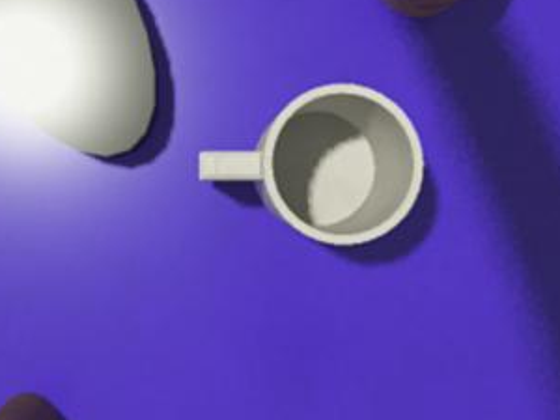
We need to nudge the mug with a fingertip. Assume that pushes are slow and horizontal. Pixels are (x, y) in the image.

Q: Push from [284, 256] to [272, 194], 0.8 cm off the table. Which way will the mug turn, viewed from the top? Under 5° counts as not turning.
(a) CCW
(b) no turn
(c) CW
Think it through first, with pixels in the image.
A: In the image, it goes mostly up.
The center of mass is at [313, 166]. Projected to the push's height, it's at [305, 168].
The push's line passes left of the center of mass.
Pushing up, left of the center of mass, turns it clockwise.
Answer: c
